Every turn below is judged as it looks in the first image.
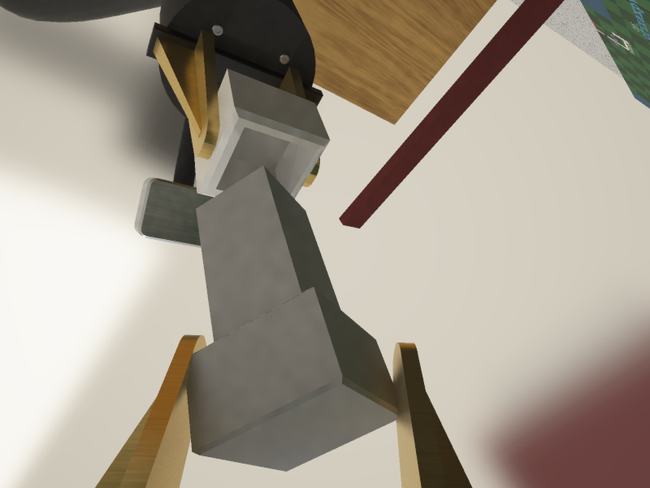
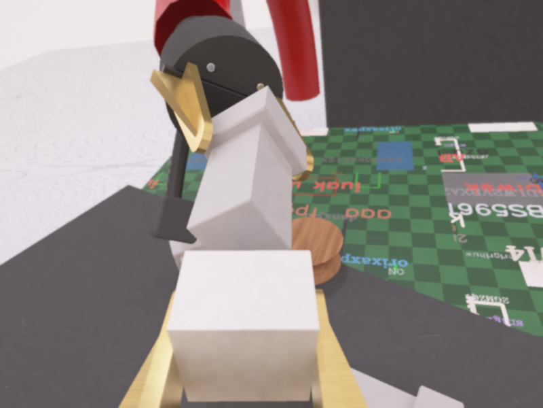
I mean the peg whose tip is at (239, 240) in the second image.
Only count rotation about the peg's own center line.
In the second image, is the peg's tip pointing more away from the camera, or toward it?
toward

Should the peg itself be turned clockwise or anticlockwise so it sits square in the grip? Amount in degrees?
30° clockwise
